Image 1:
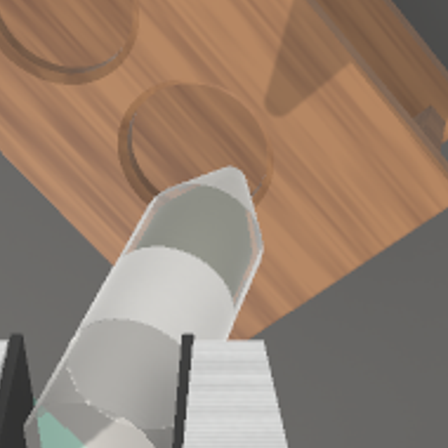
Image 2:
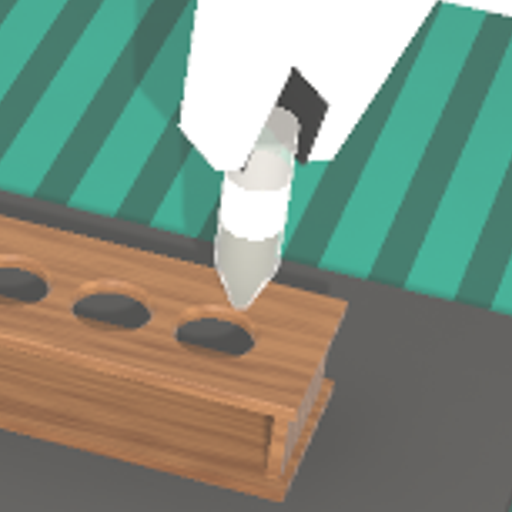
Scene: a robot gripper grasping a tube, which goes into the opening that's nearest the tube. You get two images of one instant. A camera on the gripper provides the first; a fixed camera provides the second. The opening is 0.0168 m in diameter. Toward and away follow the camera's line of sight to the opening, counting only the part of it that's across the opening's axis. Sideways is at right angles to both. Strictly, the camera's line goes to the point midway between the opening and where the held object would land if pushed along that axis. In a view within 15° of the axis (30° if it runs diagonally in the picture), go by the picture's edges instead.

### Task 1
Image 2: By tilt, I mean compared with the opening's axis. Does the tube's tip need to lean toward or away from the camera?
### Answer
It needs to lean toward the camera.
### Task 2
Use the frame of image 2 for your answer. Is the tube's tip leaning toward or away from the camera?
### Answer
It's leaning away from the camera.
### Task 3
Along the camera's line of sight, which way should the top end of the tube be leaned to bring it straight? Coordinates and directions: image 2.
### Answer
Away from the camera
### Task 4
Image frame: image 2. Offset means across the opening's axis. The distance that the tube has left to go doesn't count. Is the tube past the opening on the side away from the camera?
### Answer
Yes
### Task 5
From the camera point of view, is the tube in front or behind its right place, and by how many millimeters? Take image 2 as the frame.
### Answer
Behind, 3 mm
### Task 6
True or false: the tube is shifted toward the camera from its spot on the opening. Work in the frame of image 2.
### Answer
False
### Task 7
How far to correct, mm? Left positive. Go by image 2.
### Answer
4 mm
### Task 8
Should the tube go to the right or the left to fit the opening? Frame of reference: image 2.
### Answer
It should go to the left.
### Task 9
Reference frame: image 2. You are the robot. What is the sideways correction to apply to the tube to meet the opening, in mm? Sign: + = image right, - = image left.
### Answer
-4 mm
